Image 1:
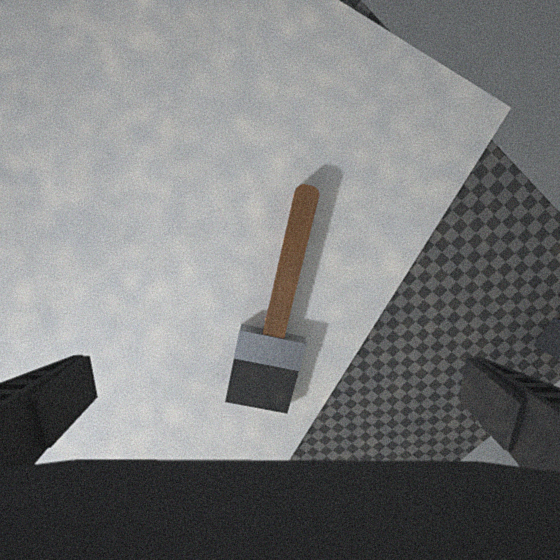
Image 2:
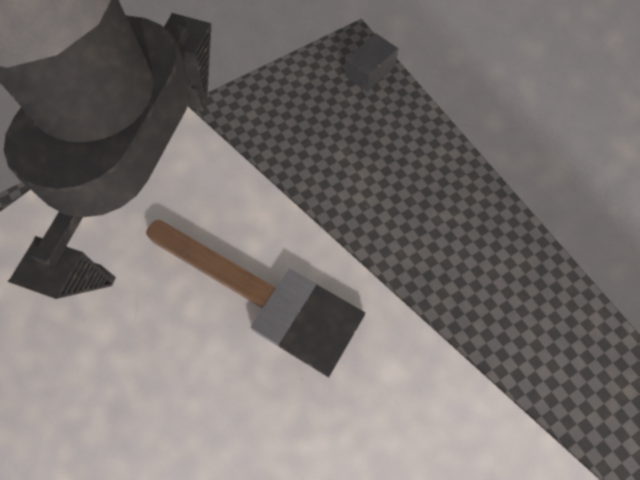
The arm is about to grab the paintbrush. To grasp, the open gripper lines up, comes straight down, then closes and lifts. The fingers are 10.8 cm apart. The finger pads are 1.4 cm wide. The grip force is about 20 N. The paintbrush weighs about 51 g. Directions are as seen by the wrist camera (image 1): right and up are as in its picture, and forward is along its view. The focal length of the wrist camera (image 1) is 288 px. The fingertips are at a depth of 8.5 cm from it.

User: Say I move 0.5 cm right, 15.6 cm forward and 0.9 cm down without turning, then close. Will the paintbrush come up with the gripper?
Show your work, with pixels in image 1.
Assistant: Open fingertips: [221, 324] and [350, 325]
Their height above the table: 0.6 cm
Way in: clear.
The fingers overlap it by 0.7 cm from their tips.
Width at the pads: 4.0 cm
Once gripped, the pads press on it about 10° from head-on.
Weight: about 51 g
Center of mass: [273, 332], 0.8 cm horizontally from the middle of where it's gripped
The pads can hold that.
Answer: Yes
